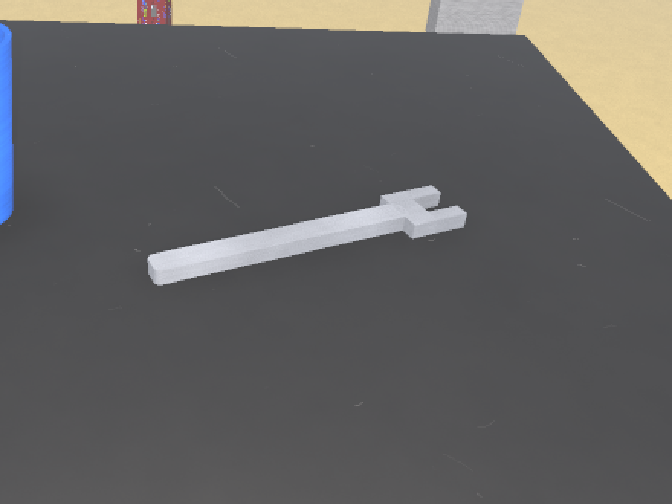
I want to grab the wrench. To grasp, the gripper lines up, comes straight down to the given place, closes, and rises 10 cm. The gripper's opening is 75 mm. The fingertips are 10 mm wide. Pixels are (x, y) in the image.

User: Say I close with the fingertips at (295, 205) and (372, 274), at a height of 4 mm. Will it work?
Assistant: Yes
